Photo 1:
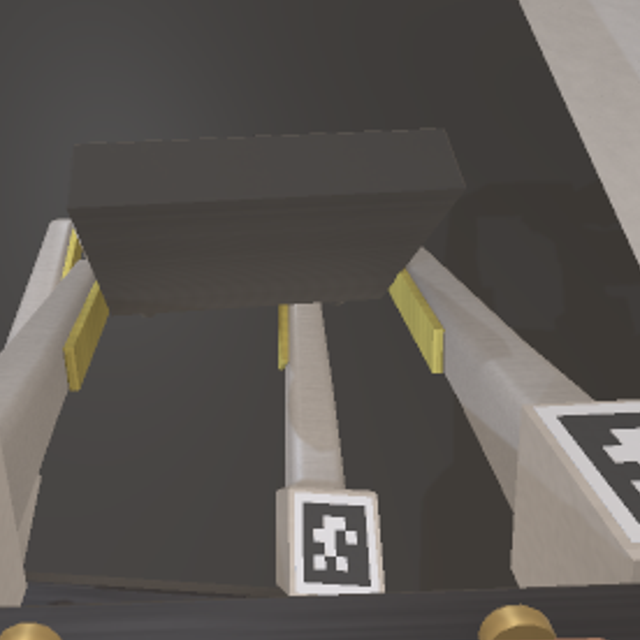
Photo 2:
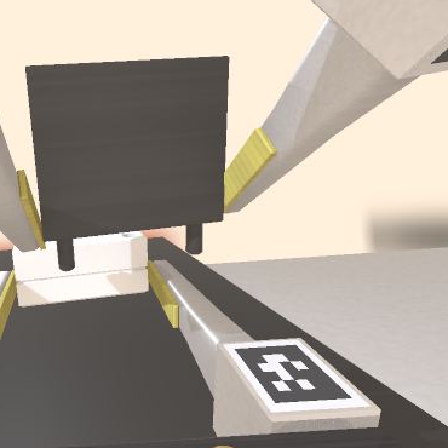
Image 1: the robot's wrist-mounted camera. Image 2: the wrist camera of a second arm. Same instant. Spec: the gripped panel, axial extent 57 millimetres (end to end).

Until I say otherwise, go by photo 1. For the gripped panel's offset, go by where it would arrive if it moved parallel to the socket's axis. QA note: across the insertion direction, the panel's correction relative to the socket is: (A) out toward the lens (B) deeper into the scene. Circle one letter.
B
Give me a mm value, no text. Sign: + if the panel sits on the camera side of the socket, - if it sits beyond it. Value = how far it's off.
24.3
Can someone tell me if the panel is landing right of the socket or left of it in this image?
It's landing right of it.
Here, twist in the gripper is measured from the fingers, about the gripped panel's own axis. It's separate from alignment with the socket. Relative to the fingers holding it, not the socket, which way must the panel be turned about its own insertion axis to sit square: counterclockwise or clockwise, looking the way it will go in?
Clockwise
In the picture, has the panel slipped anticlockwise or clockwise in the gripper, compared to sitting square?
anticlockwise
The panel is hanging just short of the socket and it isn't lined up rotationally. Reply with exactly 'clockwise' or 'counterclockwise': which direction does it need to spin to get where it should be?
clockwise
